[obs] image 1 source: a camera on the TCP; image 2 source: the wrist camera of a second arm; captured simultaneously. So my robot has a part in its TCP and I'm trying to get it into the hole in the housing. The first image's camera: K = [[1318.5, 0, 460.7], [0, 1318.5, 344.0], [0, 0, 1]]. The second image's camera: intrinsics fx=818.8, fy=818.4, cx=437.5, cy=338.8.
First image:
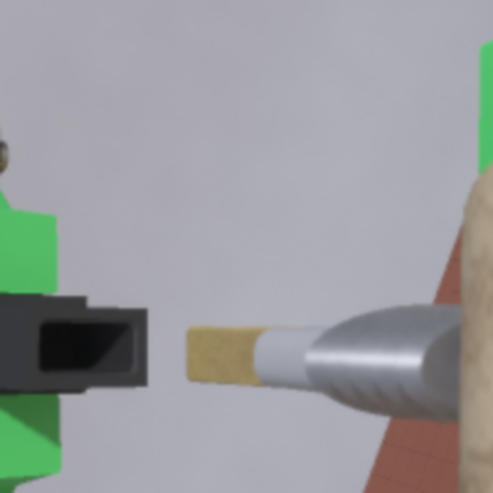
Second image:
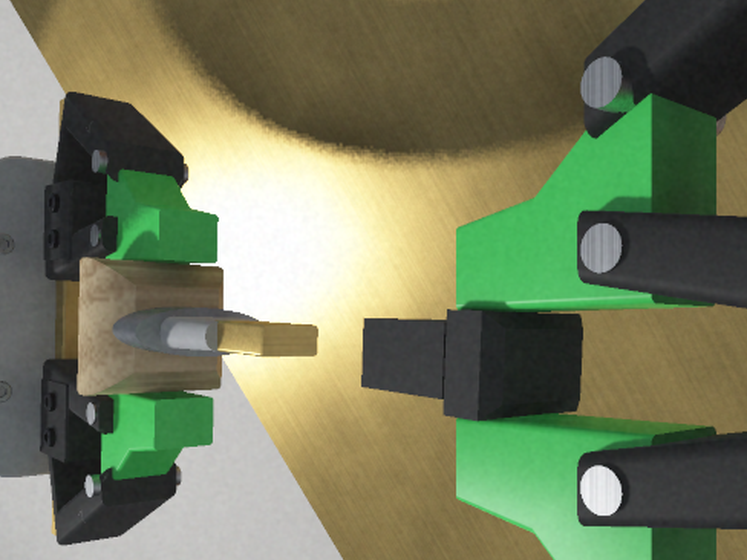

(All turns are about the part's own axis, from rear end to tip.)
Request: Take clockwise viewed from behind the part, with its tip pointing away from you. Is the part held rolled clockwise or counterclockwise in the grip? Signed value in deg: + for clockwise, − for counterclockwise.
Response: 0
